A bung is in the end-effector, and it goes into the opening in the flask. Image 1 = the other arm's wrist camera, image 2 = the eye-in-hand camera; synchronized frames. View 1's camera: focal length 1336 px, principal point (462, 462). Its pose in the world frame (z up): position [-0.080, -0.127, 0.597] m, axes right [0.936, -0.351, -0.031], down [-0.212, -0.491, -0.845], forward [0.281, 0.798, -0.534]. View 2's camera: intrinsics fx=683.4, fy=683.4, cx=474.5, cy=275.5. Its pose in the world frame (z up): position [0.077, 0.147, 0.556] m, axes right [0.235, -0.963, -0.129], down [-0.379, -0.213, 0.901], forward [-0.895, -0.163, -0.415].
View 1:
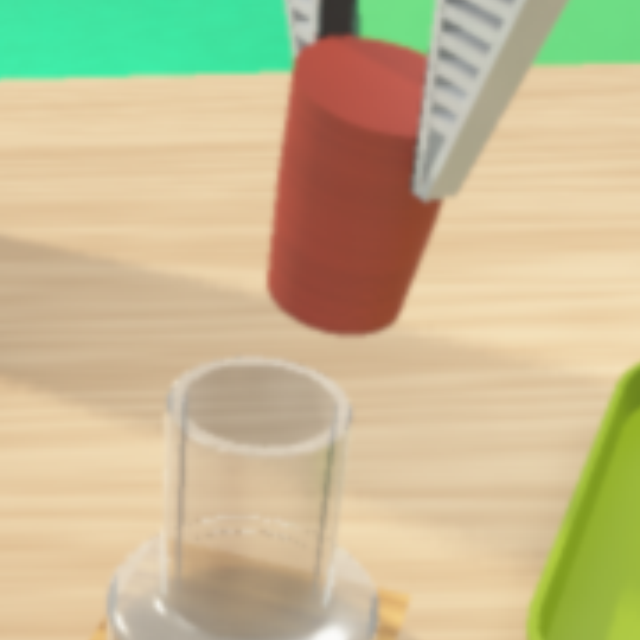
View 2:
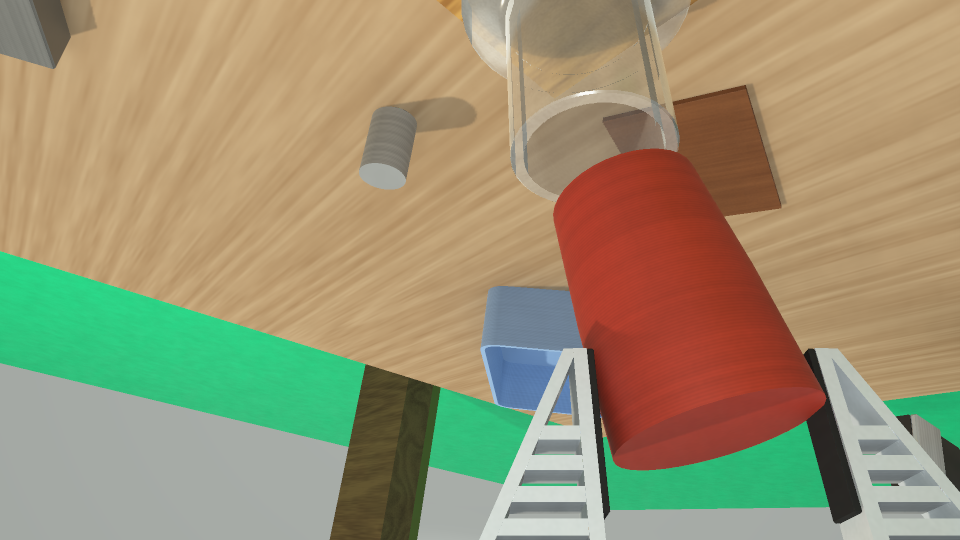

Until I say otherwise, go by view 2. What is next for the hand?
Tilt the bung's back end 11 degrees left and 3 degrees closer to the camera, pivoting on its leading end. Shift the bung 4.6 mm left and 12.9 mm farther from the camera. Then guide it straight in.
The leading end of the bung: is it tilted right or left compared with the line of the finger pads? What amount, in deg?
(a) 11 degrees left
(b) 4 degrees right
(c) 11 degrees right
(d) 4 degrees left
a
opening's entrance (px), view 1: (260, 403)
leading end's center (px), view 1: (335, 291)
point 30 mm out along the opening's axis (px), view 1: (271, 267)
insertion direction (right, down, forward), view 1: [-0.15, 0.82, 0.55]
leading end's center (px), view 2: (623, 199)
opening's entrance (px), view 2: (593, 154)
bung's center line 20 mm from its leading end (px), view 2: (660, 291)
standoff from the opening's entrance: 23.4 mm
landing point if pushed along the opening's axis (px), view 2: (610, 108)
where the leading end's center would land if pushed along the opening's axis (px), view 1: (324, 393)
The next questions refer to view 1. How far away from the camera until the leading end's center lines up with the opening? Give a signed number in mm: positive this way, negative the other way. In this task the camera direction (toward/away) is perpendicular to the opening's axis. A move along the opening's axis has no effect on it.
-6.0
